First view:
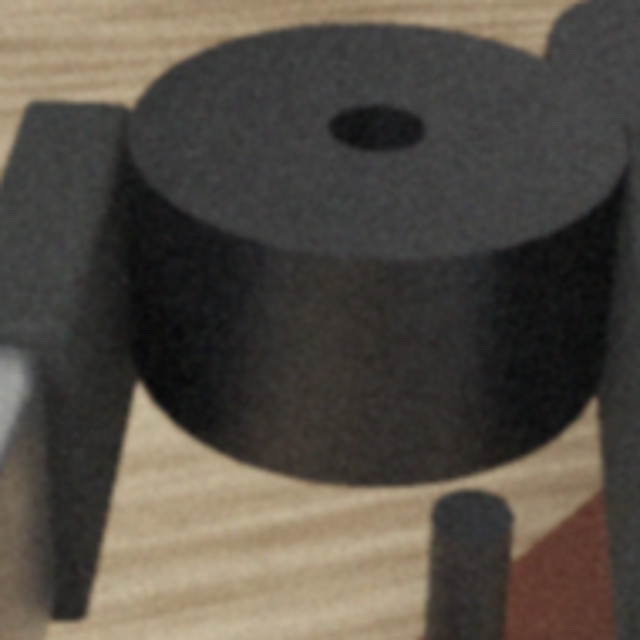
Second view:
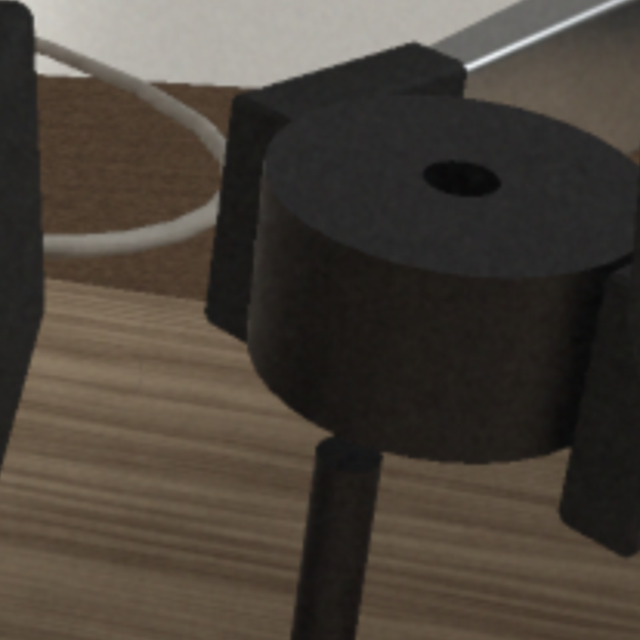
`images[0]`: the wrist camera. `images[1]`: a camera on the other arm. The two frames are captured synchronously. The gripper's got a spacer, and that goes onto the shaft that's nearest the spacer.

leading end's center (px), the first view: (368, 344)
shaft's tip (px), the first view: (472, 515)
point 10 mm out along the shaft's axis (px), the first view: (480, 405)
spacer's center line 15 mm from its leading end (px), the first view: (376, 158)
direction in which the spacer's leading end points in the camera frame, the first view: [-0.05, 0.89, 0.46]
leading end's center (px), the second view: (437, 355)
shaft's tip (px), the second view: (349, 453)
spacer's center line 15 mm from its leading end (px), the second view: (458, 203)
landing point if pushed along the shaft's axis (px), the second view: (415, 495)
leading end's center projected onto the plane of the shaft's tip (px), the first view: (361, 506)
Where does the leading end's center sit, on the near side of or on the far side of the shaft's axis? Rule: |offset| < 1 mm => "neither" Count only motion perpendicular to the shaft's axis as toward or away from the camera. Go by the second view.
near side
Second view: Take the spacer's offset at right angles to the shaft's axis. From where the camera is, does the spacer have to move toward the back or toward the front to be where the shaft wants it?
back
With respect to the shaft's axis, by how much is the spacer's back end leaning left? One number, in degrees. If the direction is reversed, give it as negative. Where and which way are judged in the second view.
1
